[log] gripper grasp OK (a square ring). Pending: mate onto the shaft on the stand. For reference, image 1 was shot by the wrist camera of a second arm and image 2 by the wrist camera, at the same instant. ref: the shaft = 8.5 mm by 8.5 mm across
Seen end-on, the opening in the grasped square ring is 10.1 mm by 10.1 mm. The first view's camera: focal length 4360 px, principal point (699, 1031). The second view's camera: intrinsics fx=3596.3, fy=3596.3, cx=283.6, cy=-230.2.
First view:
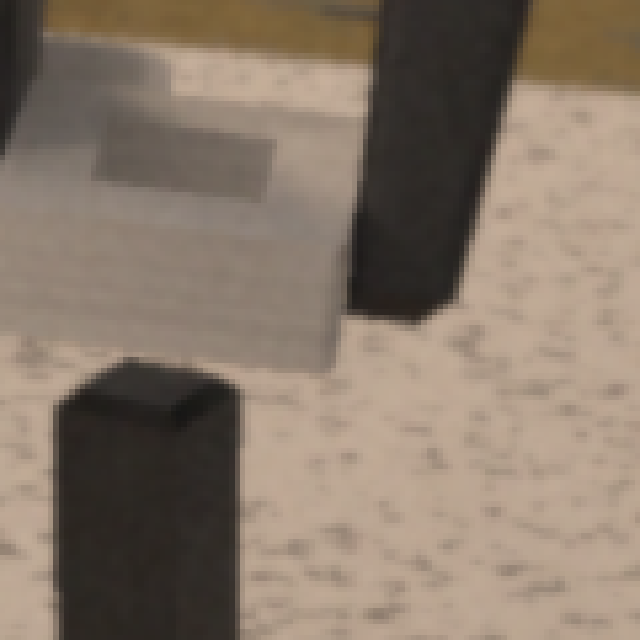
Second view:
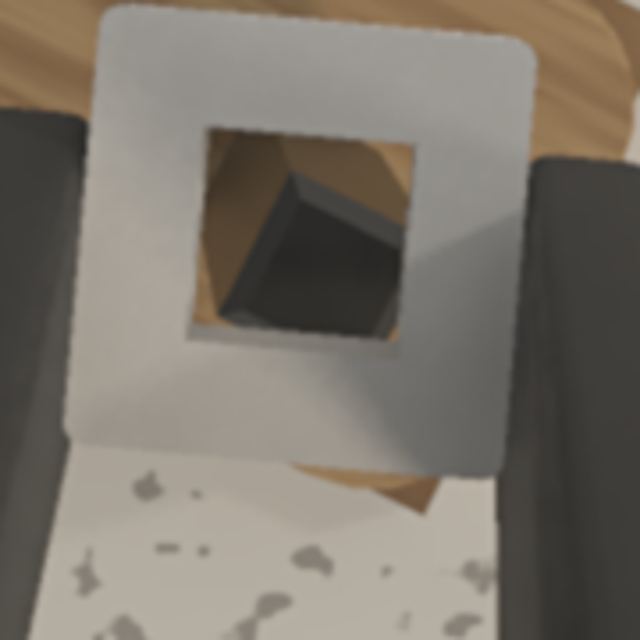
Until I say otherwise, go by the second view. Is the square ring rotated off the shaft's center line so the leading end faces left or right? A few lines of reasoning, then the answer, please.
Leading end at (303, 229)
10 mm back along its center line: (300, 245)
If it were straight, that would be at (315, 260)
The difference has a component of 15.0 px left
At about 21.54 px/mm, that's 15.0 / 21.54 = 0.7 mm
Its rear end leans asin(0.7 / 10) = 4° that way, so its leading end points right
Answer: right
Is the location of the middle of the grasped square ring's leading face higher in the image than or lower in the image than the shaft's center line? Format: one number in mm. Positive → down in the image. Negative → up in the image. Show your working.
Leading end at (303, 229), shaft at (328, 283)
Gap along the axis ≈ 7.4 mm
Pushed straight on, it lands at (295, 209)
Its miss has a component of 74.5 px up in the image
Scale that way ≈ 19.48 px/mm
Offset = 74.5 / 19.48 = 3.8 mm
Answer: -3.8
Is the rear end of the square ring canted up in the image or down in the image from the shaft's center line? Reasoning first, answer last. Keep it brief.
Leading end at (303, 229)
10 mm back along its center line: (300, 245)
If it were straight, that would be at (315, 260)
The difference has a component of 15.4 px up in the image
At about 21.53 px/mm, that's 15.4 / 21.53 = 0.7 mm
Its rear end leans asin(0.7 / 10) = 4° that way, so its leading end points down in the image
Answer: up
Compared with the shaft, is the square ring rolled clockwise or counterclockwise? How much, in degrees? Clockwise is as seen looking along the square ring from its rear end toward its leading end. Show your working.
Across its leading end, its midline runs from (94, 211) to (512, 248)
Matched to the shaft, that would run from (116, 134) to (490, 326)
So it's rolled about 22° counterclockwise
Answer: counterclockwise, 22°
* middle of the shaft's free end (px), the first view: (147, 381)
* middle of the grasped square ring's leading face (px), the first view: (175, 287)
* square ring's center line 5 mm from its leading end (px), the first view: (181, 209)
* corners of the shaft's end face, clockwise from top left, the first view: (75, 387), (126, 356), (219, 375), (169, 407)
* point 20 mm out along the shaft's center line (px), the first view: (147, 62)
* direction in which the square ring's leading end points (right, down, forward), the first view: [-0.14, 0.84, 0.53]
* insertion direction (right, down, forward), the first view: [-0.06, 0.88, 0.48]
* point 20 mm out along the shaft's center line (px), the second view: (356, 352)
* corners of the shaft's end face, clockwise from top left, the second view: (301, 198), (413, 255), (356, 367), (244, 311)
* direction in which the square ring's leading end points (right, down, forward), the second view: [0.02, 0.06, 1.00]
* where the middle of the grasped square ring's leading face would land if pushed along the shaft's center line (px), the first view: (175, 404)
